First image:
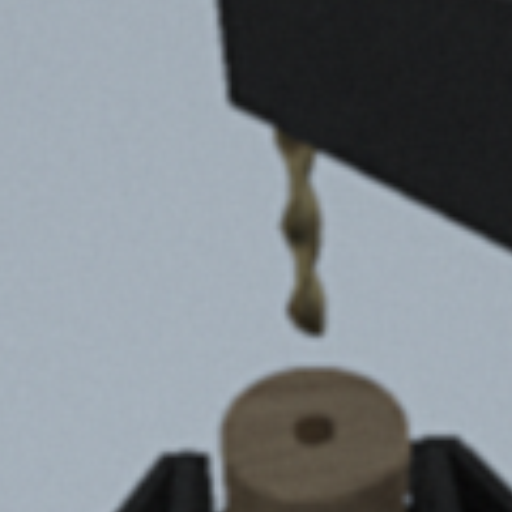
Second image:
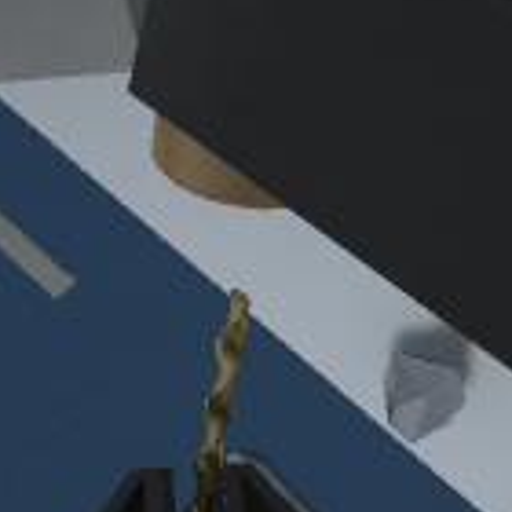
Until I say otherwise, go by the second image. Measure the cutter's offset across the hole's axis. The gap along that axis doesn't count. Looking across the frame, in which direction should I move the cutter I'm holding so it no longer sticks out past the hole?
To the left.
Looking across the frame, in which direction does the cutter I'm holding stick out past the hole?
To the right.
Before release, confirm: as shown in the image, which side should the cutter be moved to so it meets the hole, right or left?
Left
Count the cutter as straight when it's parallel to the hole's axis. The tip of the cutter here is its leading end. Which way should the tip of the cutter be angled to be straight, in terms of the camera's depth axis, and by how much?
Away from the camera, 2°
